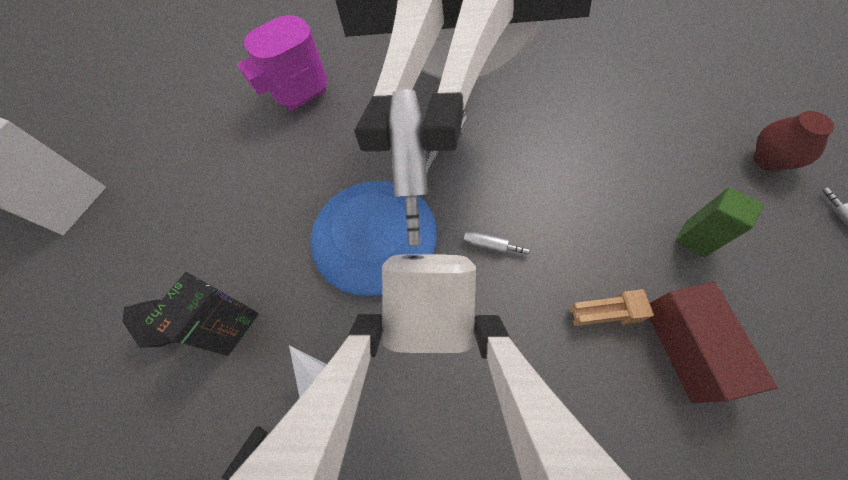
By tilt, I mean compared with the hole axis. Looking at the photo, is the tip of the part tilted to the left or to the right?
To the right.
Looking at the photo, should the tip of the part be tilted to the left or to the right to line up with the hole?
To the left.
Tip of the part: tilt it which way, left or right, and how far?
4° to the left
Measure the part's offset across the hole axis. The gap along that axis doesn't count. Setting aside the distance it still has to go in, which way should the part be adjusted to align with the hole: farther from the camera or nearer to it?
Farther
